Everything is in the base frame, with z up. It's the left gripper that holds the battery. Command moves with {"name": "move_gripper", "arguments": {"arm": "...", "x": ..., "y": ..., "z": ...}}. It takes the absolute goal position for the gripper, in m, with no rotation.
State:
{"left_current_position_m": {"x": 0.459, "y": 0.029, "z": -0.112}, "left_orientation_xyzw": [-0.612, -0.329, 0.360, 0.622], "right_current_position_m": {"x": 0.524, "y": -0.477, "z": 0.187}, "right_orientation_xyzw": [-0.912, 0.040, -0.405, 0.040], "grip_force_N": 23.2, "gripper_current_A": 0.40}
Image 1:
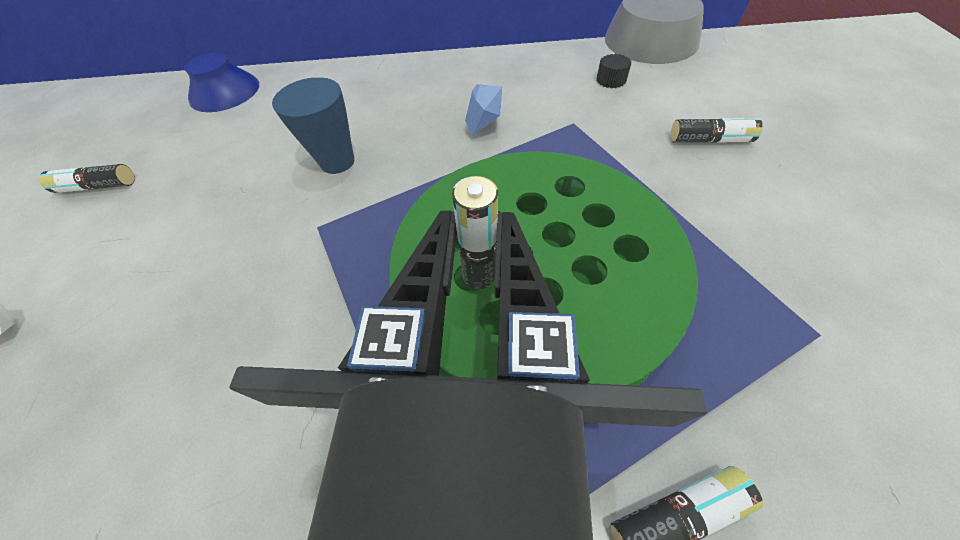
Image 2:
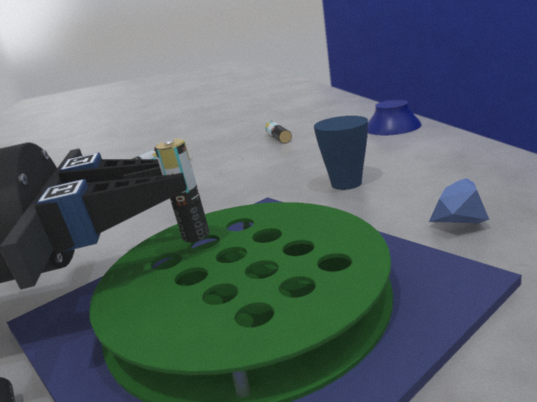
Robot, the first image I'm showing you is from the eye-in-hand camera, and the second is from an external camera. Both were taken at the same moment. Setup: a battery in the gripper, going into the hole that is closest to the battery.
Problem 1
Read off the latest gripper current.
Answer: 0.40 A
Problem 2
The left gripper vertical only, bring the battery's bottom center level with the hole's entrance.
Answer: {"name": "move_gripper", "arguments": {"arm": "left", "x": 0.459, "y": 0.029, "z": -0.119}}
